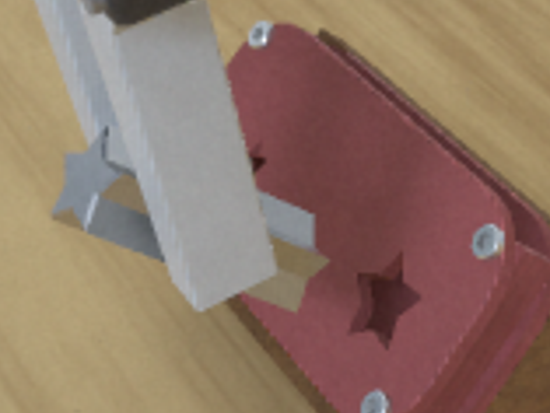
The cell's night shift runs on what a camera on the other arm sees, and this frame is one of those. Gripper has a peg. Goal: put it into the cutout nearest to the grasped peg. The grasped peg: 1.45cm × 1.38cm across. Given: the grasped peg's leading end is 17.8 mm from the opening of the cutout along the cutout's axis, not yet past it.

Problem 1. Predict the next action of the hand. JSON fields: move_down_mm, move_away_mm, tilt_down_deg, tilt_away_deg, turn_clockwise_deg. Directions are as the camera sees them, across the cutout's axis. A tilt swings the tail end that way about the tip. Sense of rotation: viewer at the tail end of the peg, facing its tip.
{"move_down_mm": 0.1, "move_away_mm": -0.2, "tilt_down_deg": 0, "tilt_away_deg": 0, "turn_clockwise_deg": 0}
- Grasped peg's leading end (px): (296, 265)
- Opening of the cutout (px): (383, 301)
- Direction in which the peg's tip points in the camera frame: [0.65, 0.30, 0.70]
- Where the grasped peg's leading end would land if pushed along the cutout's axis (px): (382, 300)
